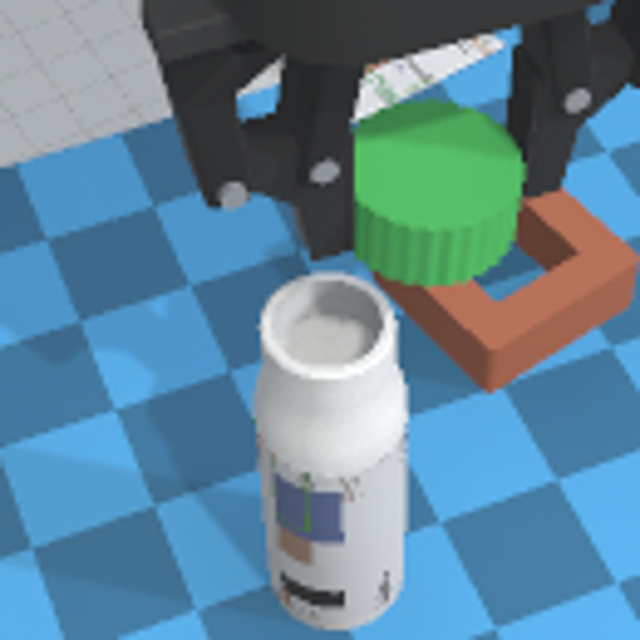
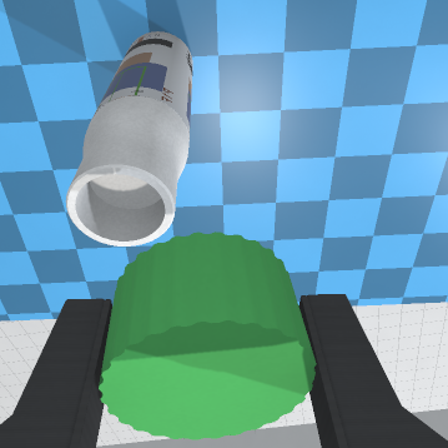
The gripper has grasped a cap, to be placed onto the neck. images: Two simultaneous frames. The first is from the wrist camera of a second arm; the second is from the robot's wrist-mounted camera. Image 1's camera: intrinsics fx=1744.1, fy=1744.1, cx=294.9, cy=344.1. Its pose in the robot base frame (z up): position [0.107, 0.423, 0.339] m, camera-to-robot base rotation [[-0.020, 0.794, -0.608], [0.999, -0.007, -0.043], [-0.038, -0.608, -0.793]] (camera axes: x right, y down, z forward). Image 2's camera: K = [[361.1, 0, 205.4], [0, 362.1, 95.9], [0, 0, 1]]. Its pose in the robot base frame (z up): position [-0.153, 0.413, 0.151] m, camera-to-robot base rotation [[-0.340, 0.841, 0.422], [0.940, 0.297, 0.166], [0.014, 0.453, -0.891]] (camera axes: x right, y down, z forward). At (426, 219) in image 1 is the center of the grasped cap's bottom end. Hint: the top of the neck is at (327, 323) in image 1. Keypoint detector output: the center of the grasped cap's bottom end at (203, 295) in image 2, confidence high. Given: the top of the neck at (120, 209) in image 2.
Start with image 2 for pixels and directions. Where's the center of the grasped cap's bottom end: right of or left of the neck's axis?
right

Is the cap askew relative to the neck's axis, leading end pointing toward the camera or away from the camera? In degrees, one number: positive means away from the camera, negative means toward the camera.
0.8

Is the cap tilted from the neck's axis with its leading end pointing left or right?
left

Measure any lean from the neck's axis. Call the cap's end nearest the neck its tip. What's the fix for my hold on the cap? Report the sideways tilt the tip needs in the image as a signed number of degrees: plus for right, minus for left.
2.9°
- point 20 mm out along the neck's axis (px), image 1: (324, 251)
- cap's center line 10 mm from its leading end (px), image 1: (430, 179)
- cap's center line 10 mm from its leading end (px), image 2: (207, 356)
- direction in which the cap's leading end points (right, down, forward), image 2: [-0.07, -0.45, 0.89]
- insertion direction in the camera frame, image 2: [-0.01, -0.45, 0.89]
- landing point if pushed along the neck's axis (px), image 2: (203, 209)
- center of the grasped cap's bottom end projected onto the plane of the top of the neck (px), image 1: (424, 295)

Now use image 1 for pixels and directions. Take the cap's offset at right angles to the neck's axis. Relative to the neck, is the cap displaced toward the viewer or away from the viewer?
Away from the viewer

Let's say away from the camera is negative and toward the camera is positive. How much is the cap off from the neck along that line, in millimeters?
-6.4 mm

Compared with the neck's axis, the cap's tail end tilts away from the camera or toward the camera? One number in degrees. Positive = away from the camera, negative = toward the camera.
1.3
